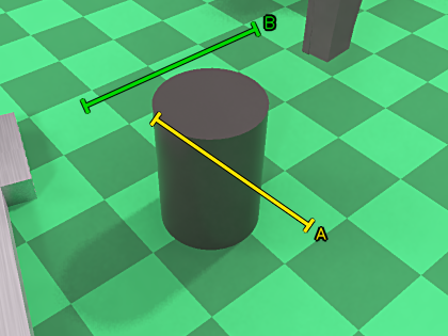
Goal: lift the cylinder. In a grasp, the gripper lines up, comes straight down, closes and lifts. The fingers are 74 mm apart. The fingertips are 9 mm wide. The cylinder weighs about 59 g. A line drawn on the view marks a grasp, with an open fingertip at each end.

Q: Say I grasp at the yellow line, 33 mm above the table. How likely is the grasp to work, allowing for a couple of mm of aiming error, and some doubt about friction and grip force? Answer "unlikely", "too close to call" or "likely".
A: likely
